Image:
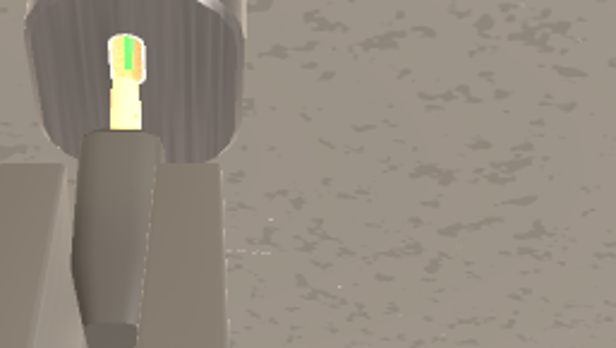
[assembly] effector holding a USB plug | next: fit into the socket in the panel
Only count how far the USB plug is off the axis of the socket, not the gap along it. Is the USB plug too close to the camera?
No.
